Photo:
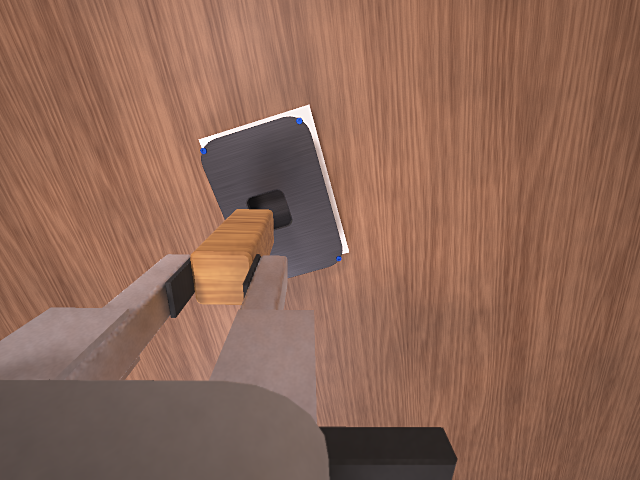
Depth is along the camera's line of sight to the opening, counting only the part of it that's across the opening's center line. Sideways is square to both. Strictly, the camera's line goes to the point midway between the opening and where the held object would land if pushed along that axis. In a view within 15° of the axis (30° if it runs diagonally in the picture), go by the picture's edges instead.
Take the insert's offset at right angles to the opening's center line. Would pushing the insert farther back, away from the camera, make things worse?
Yes
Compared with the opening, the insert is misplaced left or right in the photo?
Left
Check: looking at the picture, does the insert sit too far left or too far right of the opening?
Too far left
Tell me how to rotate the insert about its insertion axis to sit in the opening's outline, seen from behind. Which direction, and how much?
Counterclockwise, 17 degrees
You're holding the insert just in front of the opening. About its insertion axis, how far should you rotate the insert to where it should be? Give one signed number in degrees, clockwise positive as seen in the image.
-17°
